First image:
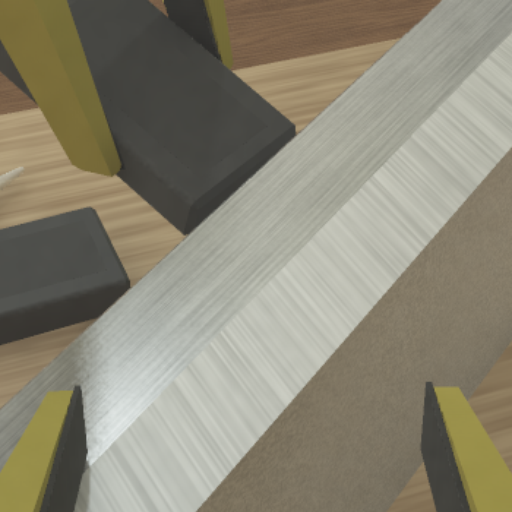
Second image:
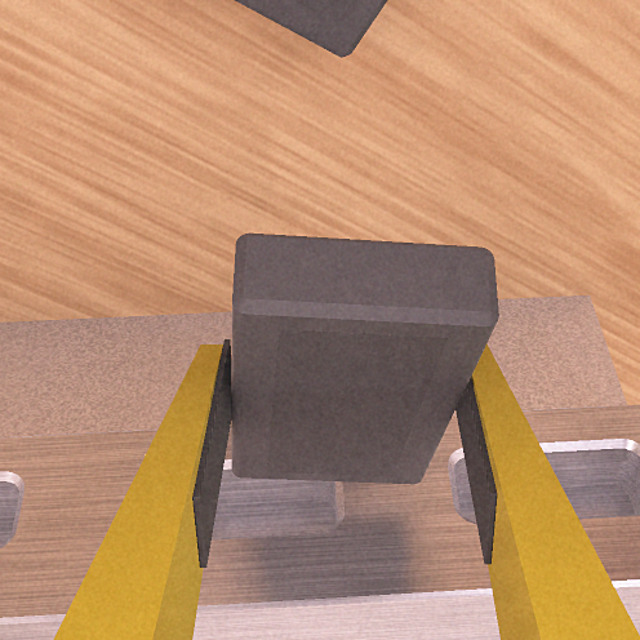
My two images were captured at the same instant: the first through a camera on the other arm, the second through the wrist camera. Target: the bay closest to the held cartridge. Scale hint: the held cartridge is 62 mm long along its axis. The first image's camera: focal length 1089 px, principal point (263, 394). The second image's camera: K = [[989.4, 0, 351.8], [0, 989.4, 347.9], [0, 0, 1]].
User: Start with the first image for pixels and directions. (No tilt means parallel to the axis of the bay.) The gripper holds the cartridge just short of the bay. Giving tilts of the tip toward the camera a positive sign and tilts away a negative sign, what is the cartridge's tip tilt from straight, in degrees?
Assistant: -8°
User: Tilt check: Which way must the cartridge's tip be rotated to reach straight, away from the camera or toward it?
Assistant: The tip must be rotated 8° toward the camera.
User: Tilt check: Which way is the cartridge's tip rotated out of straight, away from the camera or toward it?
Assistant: The tip is rotated 8° away from the camera.
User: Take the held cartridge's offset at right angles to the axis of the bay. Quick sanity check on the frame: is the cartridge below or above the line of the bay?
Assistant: Above
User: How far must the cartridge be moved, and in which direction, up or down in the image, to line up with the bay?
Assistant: 14.0 mm down
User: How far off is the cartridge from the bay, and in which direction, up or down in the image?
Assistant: 14.0 mm up
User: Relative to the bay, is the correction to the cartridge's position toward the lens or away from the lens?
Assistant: Toward the lens
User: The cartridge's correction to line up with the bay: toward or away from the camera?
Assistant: Toward
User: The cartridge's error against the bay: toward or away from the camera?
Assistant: Away
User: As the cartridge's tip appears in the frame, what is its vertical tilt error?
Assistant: Tip tilted down
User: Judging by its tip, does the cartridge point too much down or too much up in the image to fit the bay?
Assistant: down
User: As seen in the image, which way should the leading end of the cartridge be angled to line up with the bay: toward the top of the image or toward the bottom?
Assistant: top
